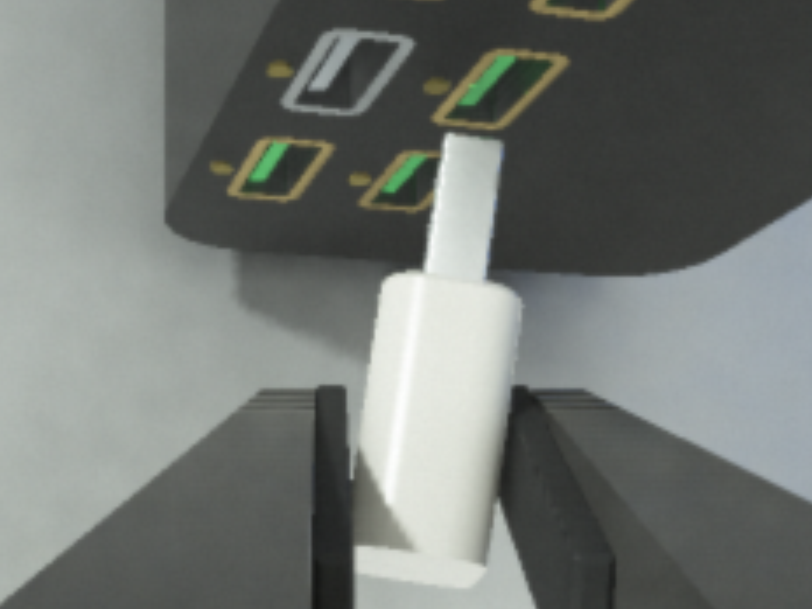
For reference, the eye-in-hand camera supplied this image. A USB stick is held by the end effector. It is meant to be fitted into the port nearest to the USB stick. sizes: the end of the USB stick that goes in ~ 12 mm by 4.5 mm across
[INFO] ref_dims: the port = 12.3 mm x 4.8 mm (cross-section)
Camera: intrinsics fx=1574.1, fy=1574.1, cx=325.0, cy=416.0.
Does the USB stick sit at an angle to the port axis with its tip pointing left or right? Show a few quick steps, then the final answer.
Tip at x=468, y=164
30 mm back along its center line: x=415, y=536
If it were straight, that would be at x=485, y=540
The difference has a component of 70.1 px left
At about 13.36 px/mm, that's 70.1 / 13.36 = 5.2 mm
Its tail end leans asin(5.2 / 30) = 10° that way, so its tip points right
Final answer: right

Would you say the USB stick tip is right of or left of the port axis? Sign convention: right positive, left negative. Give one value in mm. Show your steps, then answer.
Tip at x=468, y=164, port at x=497, y=90
Gap along the axis ≈ 6.4 mm
Pushed straight in, it lands at x=464, y=88
Its miss has a component of 33.0 px left
Scale that way ≈ 12.54 px/mm
Offset = 33.0 / 12.54 = 2.6 mm
Final answer: -2.6

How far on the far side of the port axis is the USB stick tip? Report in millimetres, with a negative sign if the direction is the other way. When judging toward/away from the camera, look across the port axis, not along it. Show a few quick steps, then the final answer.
Tip at x=468, y=164, port at x=497, y=90
Gap along the axis ≈ 6.4 mm
Pushed straight in, it lands at x=464, y=88
Its miss has a component of 4.1 px towards the camera
Scale that way ≈ 5.26 px/mm
Offset = 4.1 / 5.26 = 0.8 mm
Final answer: -0.8

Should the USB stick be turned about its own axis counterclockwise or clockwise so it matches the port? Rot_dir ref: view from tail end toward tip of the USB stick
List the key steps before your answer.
Across its tip, its midline runs from x=440, y=160 to x=496, y=168
Matched to the port, that would run from x=441, y=157 to x=494, y=171
So it's rolled about 16° counterclockwise
Final answer: clockwise

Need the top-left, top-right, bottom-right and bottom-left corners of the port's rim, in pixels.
x=499, y=53, x=557, y=60, x=496, y=123, x=442, y=118

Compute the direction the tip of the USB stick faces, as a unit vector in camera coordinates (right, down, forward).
[0.15, -0.97, 0.21]

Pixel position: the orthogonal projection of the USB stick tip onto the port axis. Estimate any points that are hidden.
x=501, y=165

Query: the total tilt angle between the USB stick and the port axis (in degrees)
10
